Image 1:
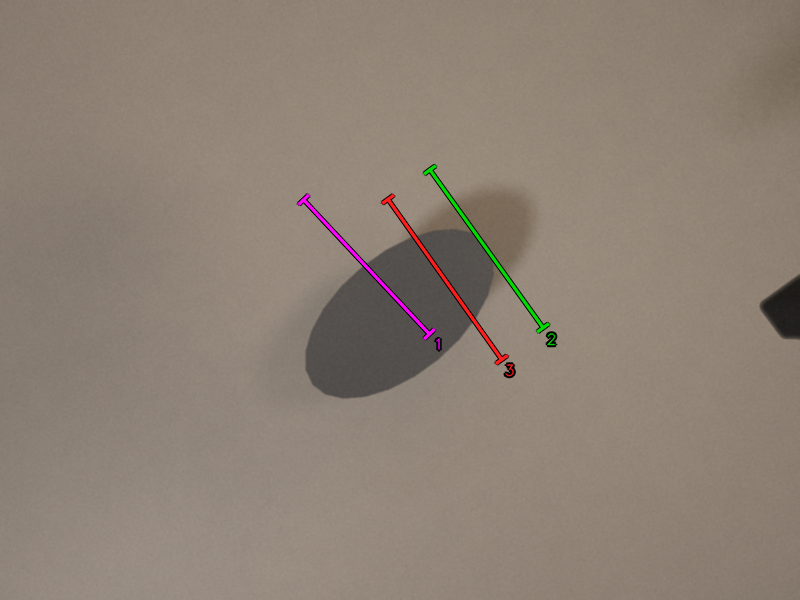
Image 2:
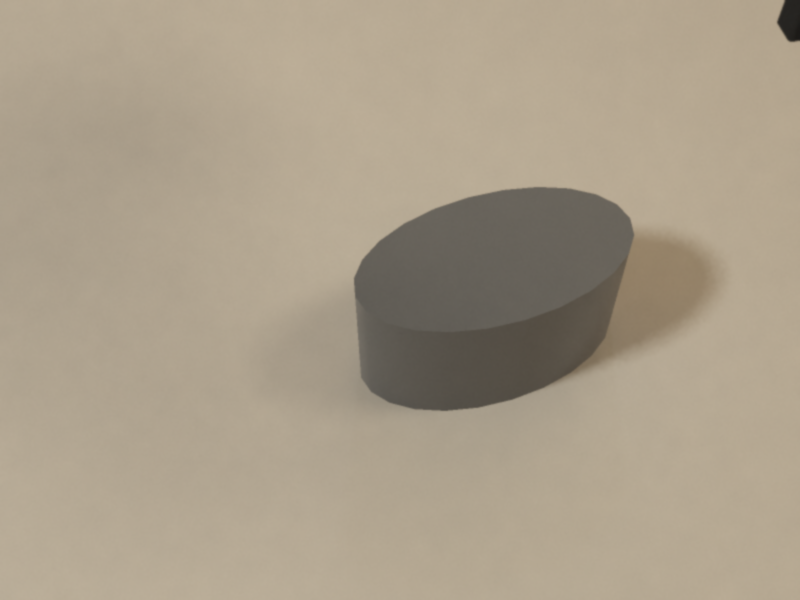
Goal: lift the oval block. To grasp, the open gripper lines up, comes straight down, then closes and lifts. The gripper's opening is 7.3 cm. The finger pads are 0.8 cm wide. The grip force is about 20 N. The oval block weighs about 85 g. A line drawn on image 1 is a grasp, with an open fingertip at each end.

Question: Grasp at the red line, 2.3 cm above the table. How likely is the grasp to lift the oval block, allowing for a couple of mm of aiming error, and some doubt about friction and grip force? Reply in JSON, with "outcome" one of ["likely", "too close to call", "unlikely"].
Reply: {"outcome": "likely"}
